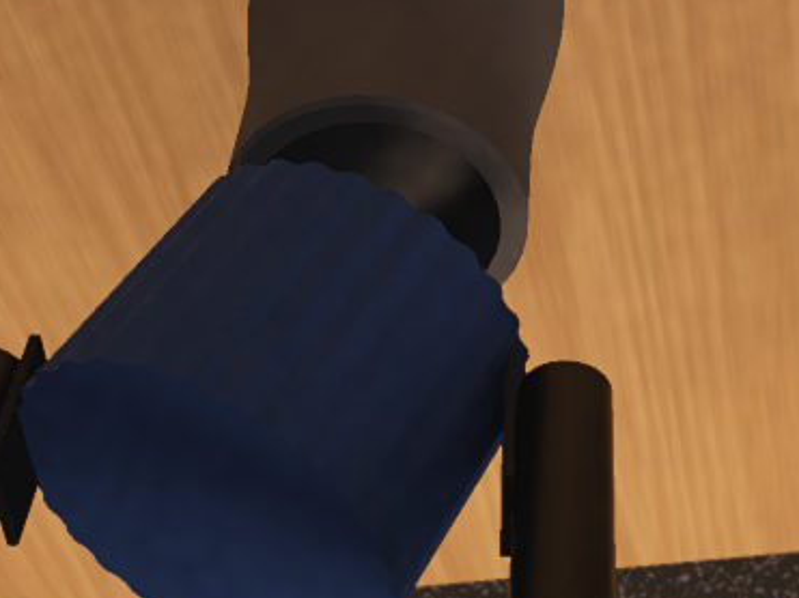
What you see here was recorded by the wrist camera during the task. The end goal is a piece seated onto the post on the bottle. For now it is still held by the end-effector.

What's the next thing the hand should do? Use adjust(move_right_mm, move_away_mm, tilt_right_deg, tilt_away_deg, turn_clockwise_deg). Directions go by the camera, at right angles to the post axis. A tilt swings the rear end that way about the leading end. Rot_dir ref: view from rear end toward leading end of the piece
adjust(0.6, 1.7, 22, -6, 0)
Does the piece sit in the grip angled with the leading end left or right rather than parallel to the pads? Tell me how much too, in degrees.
Right, 23°
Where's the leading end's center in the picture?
(355, 315)
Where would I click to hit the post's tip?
(375, 223)
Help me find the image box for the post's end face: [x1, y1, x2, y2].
[227, 104, 521, 328]
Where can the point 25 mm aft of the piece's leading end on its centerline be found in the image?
(224, 489)
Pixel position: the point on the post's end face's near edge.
(393, 106)
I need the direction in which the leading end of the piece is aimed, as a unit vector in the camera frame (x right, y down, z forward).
[0.38, -0.63, 0.68]
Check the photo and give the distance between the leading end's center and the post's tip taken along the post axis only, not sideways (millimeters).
16.9 mm
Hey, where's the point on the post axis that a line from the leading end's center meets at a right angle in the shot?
(359, 328)
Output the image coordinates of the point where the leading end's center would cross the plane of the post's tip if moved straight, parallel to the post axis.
(372, 211)
